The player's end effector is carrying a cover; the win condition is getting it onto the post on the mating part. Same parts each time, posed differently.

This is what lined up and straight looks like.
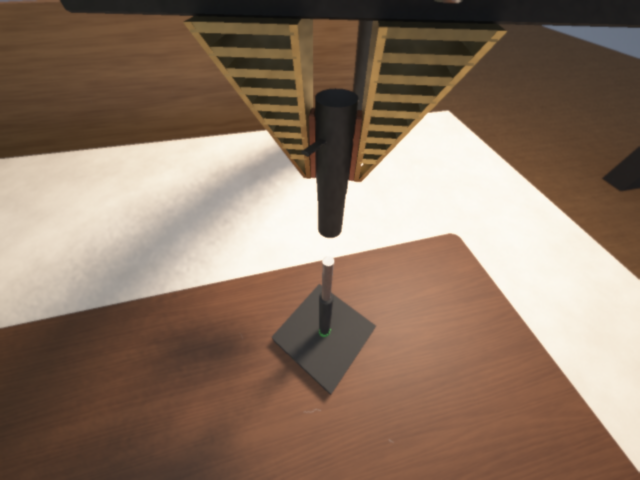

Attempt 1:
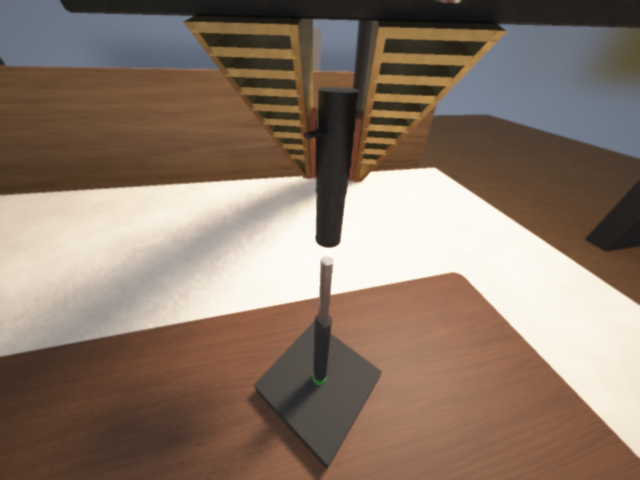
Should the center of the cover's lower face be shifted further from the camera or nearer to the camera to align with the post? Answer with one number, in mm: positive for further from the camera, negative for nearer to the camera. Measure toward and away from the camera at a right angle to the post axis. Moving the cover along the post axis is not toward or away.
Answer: 0.0
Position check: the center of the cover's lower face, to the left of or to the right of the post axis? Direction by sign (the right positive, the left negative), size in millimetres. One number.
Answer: -0.1
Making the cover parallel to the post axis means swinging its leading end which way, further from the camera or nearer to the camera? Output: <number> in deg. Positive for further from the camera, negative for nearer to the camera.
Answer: 0

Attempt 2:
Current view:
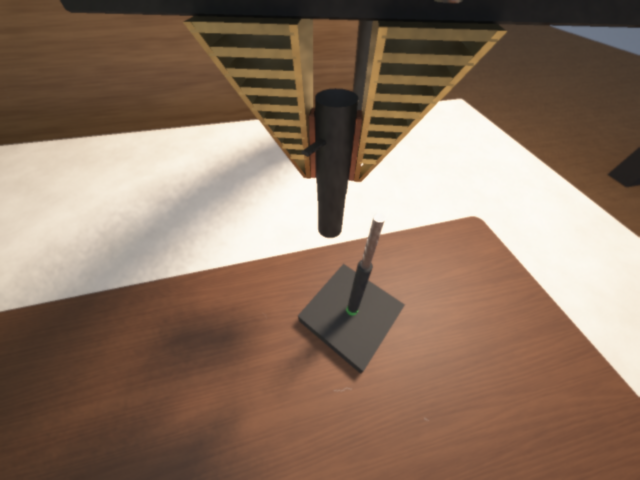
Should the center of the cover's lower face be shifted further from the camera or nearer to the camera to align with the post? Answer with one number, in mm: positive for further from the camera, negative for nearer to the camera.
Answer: 20.0
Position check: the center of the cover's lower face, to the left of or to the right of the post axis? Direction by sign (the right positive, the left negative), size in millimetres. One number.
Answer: -22.5
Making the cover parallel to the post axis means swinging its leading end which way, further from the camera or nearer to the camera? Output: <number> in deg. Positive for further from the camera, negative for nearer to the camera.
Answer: 0

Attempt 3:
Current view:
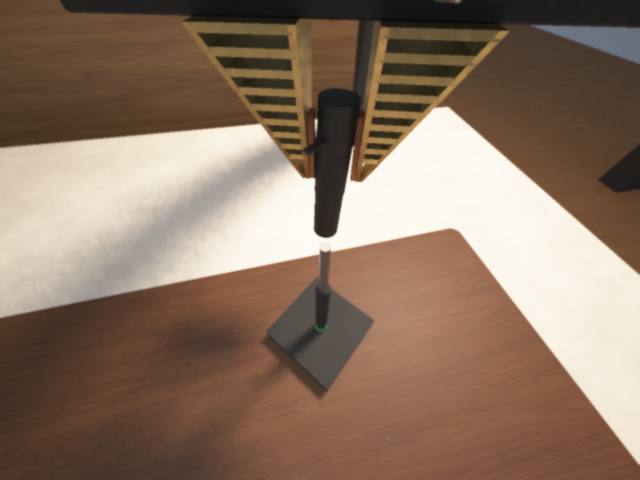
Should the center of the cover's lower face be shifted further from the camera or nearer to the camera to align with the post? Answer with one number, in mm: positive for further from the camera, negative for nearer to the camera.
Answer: 1.8
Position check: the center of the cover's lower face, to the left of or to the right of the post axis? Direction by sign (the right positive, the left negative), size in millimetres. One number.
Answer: -0.4
